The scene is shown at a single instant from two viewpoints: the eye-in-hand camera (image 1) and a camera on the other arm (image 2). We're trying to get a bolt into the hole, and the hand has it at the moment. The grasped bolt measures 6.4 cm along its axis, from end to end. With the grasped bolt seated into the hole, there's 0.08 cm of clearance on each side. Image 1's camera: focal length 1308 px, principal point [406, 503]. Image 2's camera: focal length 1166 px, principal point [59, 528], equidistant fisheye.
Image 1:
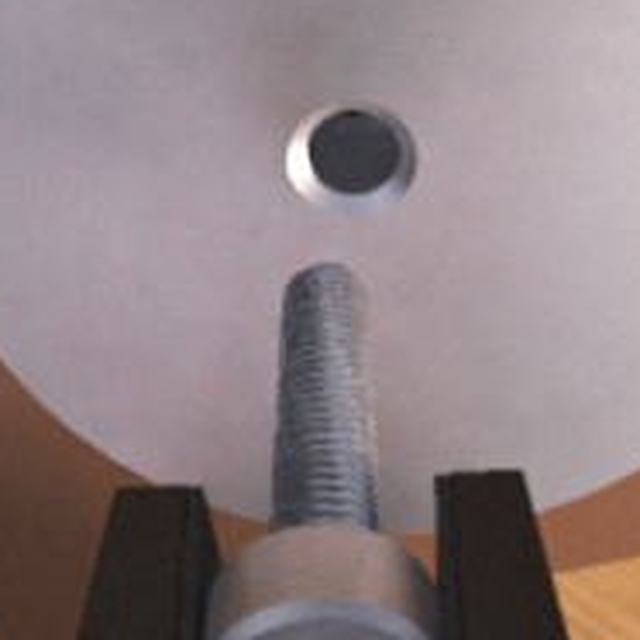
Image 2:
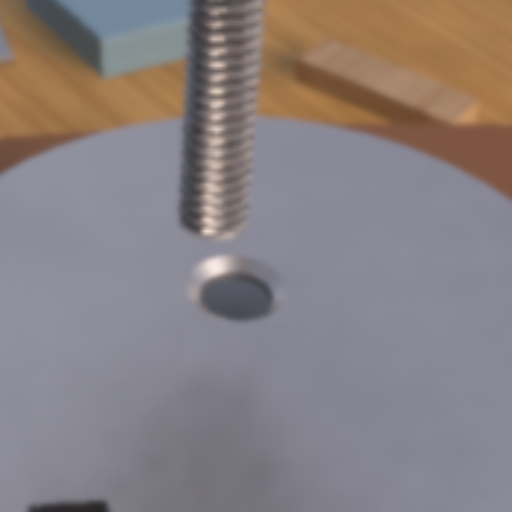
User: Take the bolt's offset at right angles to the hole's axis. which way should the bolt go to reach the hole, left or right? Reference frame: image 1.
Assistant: right
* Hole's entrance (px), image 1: [353, 160]
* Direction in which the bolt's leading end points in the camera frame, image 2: [0.01, 0.69, 0.72]
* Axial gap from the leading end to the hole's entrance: 17.7 mm
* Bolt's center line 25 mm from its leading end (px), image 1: [324, 417]
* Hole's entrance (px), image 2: [236, 287]
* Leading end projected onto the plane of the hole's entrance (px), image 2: [207, 317]
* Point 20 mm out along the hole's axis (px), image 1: [354, 251]

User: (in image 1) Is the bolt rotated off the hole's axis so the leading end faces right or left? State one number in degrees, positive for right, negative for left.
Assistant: -0.5

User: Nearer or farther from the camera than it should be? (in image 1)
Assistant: farther
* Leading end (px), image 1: [324, 298]
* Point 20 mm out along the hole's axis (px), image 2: [244, 182]
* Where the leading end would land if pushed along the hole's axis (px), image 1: [325, 217]
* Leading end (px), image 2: [212, 224]

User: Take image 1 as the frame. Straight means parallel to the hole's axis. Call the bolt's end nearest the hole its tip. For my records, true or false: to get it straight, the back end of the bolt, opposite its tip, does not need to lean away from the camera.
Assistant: False

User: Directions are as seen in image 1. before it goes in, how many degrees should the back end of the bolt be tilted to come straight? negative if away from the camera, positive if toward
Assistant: -6.6°

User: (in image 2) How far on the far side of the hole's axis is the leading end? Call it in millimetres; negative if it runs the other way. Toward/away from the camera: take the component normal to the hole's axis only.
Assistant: -7.4

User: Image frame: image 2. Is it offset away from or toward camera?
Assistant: Toward
